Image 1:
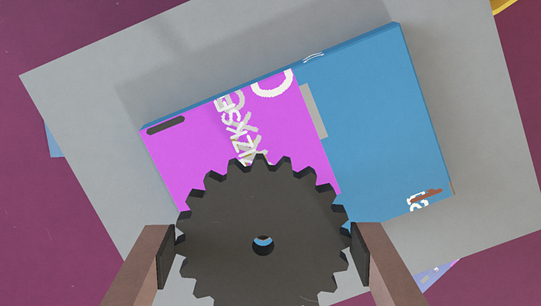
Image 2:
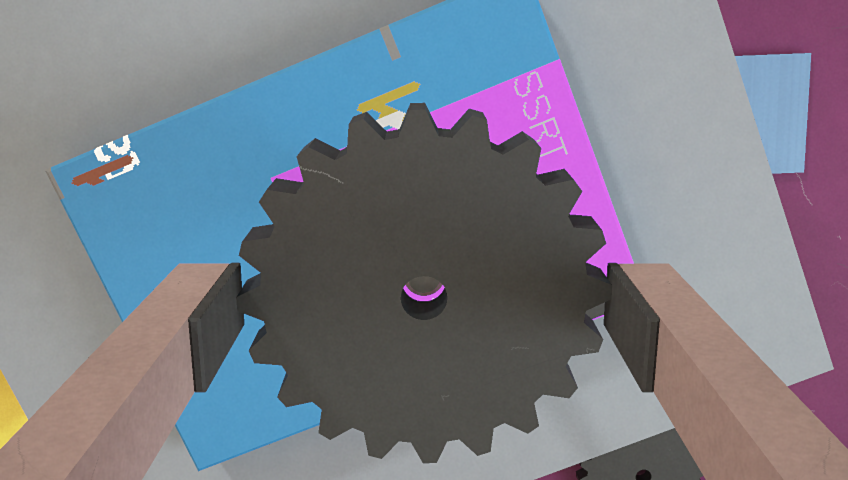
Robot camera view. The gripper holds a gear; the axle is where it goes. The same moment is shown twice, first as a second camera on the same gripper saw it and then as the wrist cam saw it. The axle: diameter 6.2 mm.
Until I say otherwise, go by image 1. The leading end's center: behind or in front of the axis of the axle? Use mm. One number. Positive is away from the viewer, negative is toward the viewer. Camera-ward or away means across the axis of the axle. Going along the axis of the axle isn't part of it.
0
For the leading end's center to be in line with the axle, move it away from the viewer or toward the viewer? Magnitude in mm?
0 mm
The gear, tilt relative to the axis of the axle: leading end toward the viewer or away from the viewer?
Away
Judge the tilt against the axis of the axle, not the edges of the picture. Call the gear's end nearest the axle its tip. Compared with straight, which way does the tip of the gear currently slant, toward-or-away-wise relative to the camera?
Away from the camera
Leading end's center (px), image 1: (263, 235)
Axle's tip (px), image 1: (263, 232)
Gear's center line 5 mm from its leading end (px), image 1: (263, 242)
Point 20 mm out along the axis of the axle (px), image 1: (263, 266)
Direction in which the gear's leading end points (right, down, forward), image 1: [-0.01, -0.24, 0.97]
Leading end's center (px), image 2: (423, 280)
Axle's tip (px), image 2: (424, 277)
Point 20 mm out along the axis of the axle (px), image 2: (424, 318)
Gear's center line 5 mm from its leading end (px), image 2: (423, 292)
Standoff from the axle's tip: 2 mm
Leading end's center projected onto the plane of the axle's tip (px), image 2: (423, 277)
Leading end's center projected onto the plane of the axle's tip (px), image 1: (263, 232)
